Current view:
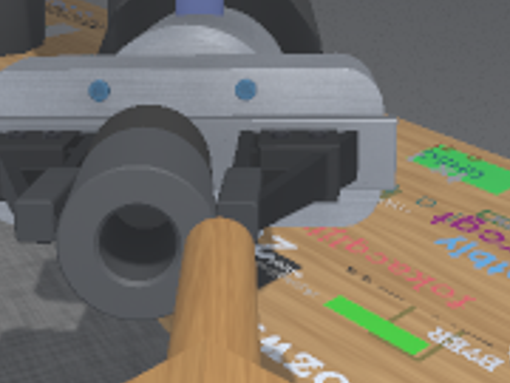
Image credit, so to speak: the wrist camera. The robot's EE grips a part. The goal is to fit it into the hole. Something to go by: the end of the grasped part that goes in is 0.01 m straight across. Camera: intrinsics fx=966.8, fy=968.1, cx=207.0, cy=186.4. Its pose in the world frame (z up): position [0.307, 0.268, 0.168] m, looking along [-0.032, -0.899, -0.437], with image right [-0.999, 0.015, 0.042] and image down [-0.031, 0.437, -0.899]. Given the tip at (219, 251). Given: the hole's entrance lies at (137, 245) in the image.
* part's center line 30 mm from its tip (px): (214, 343)
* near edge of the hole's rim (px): (138, 207)
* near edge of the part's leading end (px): (220, 217)
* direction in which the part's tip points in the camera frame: [0.03, -0.27, 0.96]
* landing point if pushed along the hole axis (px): (215, 210)
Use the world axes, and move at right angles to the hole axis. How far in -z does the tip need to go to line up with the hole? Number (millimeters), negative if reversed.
6.2
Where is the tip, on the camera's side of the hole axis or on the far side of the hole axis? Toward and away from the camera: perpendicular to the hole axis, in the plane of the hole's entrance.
camera's side
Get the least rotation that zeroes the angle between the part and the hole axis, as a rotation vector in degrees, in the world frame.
[1, -1, 3]
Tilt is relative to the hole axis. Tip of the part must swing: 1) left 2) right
1
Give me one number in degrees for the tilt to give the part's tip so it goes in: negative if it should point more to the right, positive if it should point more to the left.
+3°
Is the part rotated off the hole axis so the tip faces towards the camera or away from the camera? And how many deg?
towards, 1°
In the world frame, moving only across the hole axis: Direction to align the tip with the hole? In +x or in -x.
+x
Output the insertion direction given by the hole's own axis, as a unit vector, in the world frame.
[0.00, -0.98, -0.18]
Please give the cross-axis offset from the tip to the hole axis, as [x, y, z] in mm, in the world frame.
[12.3, 1.2, -6.2]
